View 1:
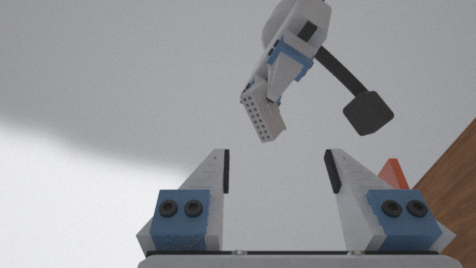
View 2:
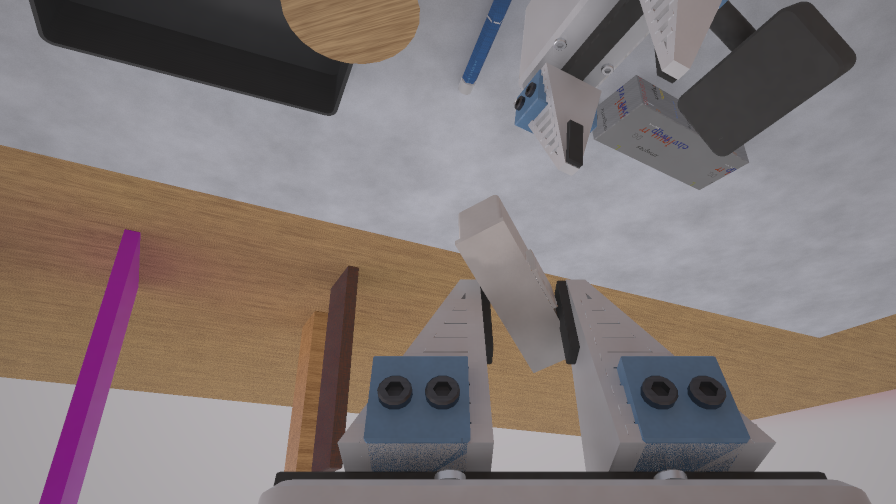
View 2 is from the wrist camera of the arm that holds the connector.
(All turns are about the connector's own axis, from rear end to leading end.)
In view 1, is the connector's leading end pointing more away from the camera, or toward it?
Toward

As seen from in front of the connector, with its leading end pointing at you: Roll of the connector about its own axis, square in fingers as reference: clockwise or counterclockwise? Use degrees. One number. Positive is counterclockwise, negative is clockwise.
-29
